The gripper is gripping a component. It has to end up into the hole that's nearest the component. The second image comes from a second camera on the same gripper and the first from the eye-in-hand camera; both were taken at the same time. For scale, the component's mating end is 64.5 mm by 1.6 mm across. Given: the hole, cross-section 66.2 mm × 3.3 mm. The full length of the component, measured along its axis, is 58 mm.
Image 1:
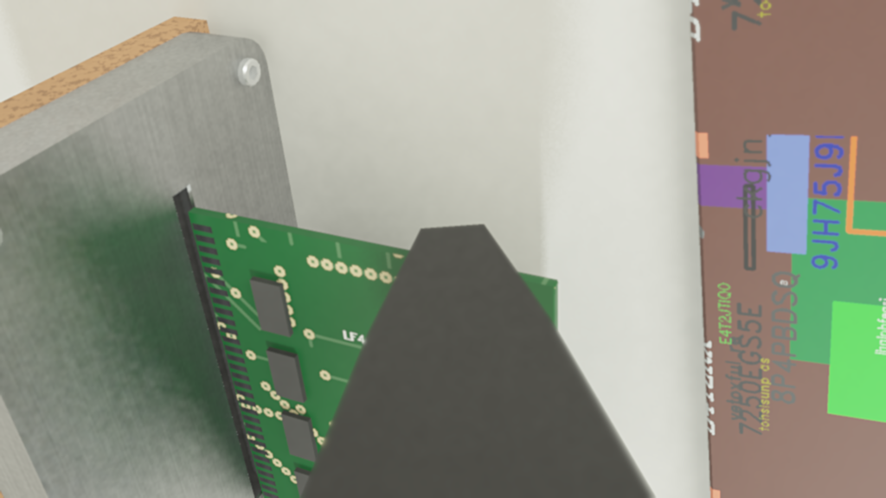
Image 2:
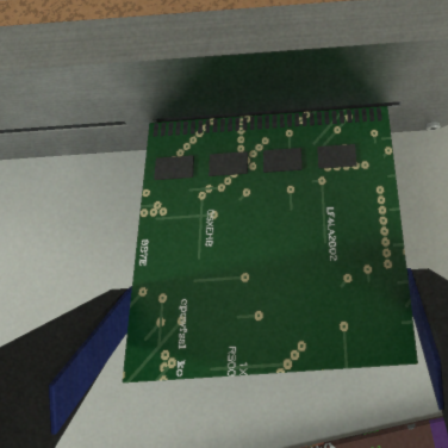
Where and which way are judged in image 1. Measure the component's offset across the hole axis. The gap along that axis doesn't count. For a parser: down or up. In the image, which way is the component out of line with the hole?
down
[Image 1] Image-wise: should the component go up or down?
Up
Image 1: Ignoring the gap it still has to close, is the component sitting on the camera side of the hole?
No
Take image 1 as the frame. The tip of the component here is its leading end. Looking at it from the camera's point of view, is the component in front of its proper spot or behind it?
behind
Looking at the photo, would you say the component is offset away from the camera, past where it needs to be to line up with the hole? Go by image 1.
Yes
